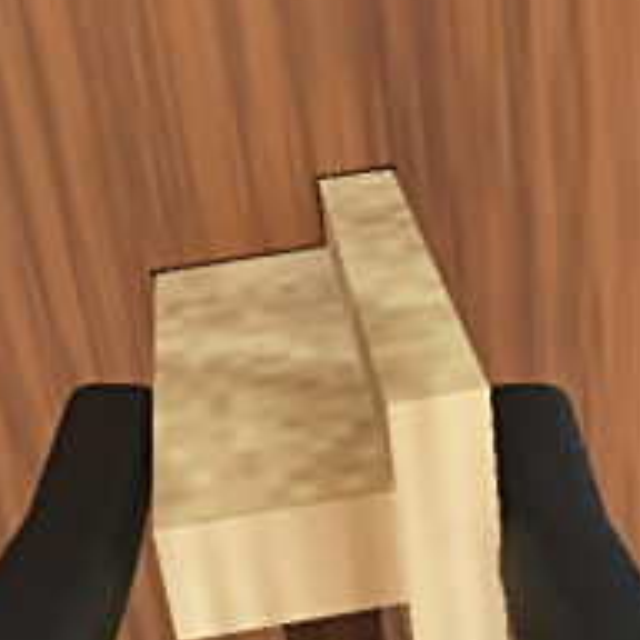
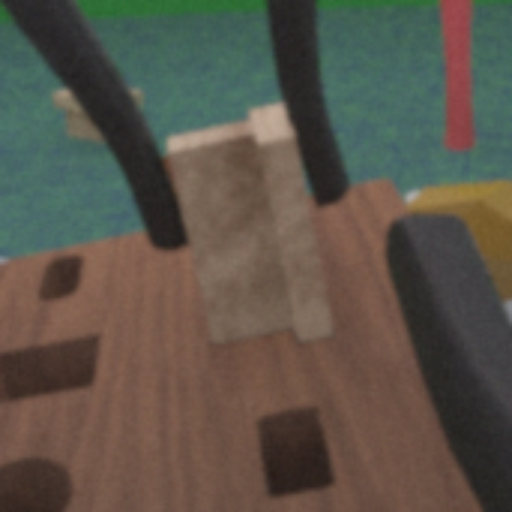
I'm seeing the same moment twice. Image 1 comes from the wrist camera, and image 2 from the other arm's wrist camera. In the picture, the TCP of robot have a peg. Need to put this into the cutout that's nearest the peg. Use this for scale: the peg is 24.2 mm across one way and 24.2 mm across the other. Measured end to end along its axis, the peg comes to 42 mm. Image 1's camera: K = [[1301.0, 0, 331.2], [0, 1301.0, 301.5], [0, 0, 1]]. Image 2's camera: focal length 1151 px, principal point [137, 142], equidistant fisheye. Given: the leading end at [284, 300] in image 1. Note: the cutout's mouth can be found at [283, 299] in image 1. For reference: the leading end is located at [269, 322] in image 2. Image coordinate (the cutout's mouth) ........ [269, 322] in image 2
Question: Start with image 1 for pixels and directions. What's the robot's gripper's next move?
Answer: It's lined up and straight, so slide it straight in.
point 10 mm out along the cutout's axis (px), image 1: [292, 346]
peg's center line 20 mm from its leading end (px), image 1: [303, 402]
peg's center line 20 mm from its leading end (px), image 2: [250, 234]
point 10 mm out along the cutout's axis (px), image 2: [260, 279]
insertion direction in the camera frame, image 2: [0.23, 0.94, 0.27]
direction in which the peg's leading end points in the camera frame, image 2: [0.23, 0.94, 0.27]
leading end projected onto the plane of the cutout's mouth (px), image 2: [269, 322]
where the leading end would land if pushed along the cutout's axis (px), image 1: [283, 299]
